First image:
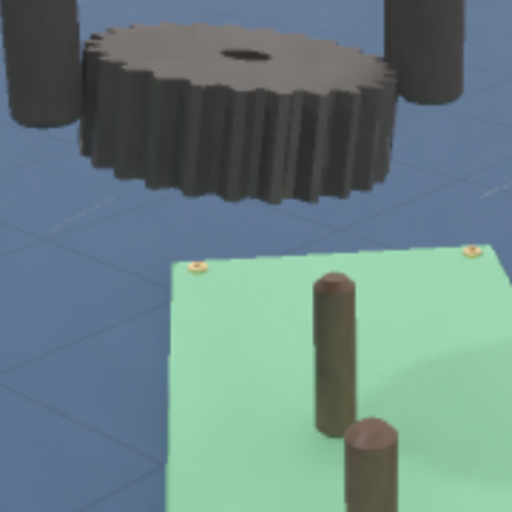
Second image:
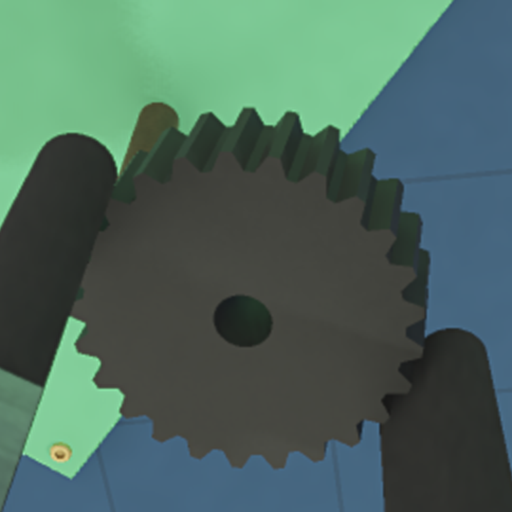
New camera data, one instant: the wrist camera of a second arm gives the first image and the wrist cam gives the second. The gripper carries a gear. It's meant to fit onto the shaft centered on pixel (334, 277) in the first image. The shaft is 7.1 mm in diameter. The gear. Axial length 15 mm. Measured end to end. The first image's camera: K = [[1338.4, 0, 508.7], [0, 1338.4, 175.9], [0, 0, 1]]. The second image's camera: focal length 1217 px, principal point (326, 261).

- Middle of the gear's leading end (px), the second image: (263, 265)
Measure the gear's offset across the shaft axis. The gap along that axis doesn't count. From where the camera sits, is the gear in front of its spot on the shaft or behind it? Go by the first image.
in front
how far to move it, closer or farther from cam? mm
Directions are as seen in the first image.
farther, 14.7 mm
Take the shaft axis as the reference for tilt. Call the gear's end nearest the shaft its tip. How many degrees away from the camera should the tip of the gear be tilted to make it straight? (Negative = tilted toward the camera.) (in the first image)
2.5°
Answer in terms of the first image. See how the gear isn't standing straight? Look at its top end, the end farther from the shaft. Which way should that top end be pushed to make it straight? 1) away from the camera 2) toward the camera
2
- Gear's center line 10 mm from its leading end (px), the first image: (243, 88)
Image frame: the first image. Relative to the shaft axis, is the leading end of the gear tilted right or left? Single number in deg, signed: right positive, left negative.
-6.7
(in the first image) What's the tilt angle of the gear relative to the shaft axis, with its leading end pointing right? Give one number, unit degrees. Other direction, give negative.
-6.7
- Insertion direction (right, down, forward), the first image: [-0.03, 0.94, 0.33]
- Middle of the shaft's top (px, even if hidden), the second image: (137, 192)
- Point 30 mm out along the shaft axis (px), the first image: (332, 100)
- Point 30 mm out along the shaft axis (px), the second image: (105, 295)
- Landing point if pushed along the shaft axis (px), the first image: (243, 319)
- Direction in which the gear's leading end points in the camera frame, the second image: [0.12, -0.46, 0.88]
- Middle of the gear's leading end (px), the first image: (237, 155)
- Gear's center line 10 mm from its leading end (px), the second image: (249, 302)
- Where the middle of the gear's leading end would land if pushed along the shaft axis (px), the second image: (270, 178)
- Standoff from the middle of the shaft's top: 26.2 mm
